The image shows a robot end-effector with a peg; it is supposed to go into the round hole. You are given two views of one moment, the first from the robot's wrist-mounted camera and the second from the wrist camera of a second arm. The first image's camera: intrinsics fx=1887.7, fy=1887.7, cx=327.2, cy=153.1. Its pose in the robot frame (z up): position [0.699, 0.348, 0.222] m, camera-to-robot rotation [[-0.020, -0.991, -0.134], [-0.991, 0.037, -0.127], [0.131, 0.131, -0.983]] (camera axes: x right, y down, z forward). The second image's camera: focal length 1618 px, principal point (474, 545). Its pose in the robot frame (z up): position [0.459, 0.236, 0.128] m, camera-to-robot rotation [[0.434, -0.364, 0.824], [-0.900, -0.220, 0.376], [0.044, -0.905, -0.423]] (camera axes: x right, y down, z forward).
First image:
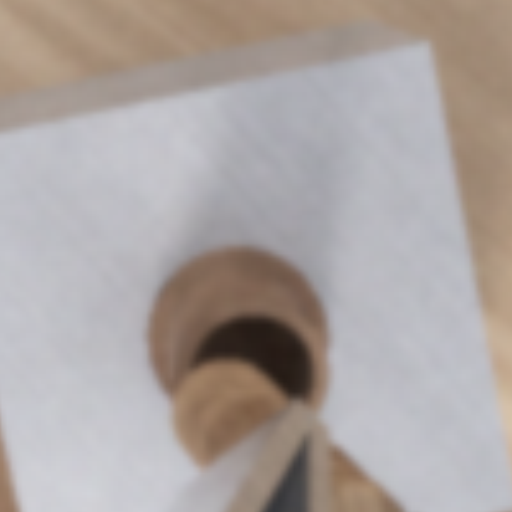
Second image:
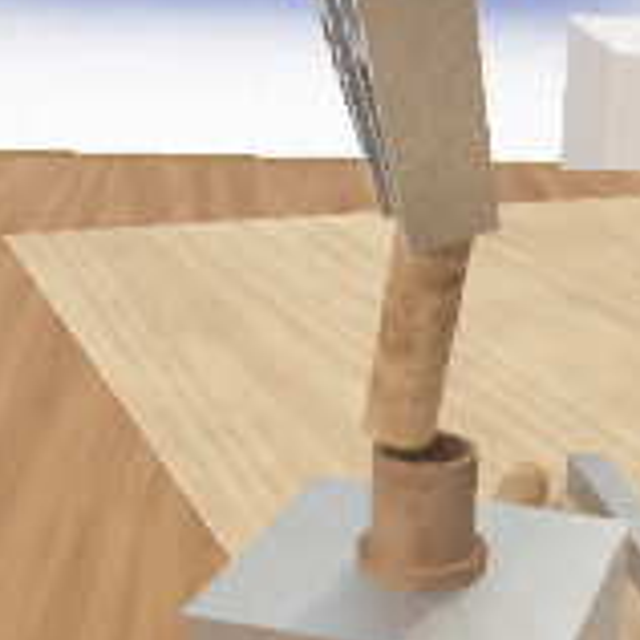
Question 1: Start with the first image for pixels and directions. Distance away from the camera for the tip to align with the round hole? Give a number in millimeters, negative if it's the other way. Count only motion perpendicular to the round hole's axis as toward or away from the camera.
-1.7

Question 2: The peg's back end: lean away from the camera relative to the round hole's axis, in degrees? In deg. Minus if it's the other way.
+3

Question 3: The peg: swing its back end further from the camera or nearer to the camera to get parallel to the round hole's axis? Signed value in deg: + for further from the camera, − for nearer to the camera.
-3

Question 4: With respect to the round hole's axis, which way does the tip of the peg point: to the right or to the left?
Left

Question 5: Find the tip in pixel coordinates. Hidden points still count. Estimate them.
(222, 411)

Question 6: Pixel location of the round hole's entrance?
(252, 376)

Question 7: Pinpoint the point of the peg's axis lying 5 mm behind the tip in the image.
(235, 425)

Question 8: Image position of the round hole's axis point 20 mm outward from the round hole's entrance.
(273, 432)

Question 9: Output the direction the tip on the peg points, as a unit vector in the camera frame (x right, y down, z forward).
[-0.29, -0.13, 0.95]

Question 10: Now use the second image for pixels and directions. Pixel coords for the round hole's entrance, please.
(425, 448)

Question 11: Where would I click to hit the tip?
(397, 434)

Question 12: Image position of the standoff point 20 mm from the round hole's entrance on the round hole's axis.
(430, 313)

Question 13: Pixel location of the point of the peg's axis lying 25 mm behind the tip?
(427, 269)

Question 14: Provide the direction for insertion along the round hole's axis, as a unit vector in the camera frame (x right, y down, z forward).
[-0.04, 0.90, 0.42]

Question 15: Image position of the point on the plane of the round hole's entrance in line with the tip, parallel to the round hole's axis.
(397, 449)

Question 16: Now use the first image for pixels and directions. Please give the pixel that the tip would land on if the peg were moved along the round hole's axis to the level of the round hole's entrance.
(220, 405)

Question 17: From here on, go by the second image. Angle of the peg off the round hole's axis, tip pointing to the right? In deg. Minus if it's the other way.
-8

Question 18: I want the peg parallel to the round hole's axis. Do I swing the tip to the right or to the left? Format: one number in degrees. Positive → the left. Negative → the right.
-8
